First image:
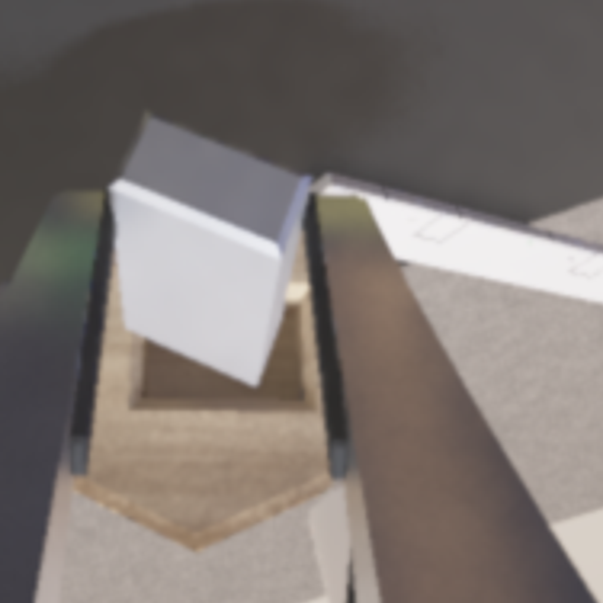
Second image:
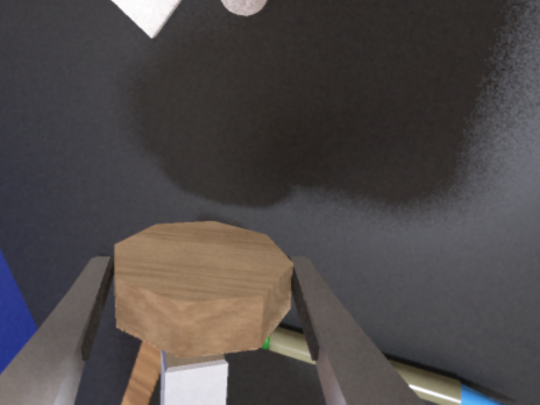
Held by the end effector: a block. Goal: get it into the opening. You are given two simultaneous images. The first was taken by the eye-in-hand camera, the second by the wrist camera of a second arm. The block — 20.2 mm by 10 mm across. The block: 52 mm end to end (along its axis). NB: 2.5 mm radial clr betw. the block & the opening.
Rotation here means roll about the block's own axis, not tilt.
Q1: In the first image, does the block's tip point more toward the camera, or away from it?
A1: Away

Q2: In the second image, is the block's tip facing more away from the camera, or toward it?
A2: Toward

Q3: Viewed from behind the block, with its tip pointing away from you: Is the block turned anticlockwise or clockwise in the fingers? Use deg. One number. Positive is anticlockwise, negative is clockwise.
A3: -22
